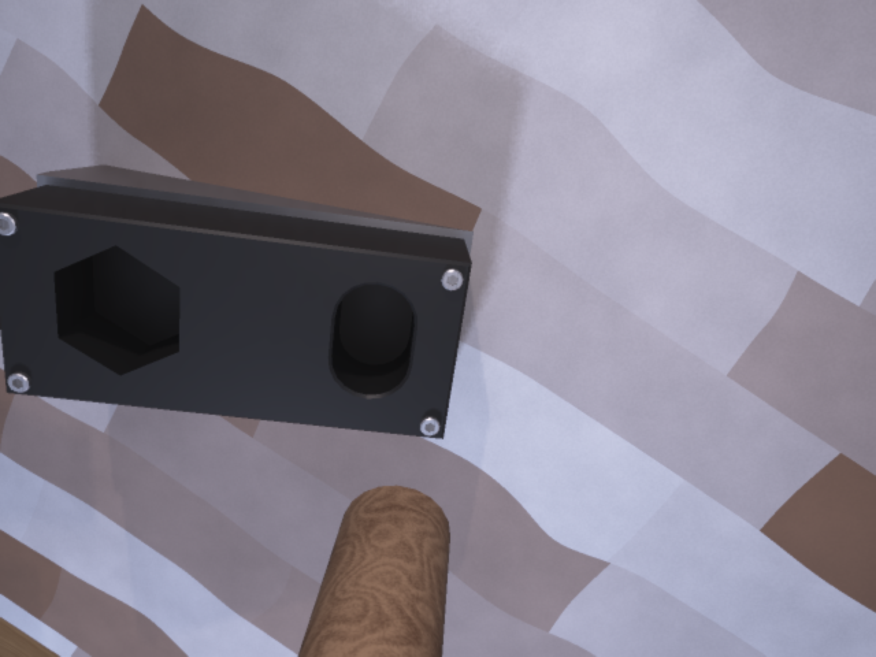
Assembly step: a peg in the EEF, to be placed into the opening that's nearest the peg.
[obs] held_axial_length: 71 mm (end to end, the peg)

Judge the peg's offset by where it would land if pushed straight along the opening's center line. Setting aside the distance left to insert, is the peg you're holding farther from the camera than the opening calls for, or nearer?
Farther
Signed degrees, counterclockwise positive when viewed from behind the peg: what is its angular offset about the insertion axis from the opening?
+5
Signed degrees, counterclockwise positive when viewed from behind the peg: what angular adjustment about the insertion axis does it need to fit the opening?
-5
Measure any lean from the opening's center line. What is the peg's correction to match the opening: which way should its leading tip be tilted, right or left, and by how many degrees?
Left, 6 degrees
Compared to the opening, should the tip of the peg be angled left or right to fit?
Left.
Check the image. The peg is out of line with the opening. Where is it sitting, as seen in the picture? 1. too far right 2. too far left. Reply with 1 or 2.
1
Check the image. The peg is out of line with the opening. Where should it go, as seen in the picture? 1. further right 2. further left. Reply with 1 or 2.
2
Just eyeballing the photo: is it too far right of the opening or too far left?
It's too far right.
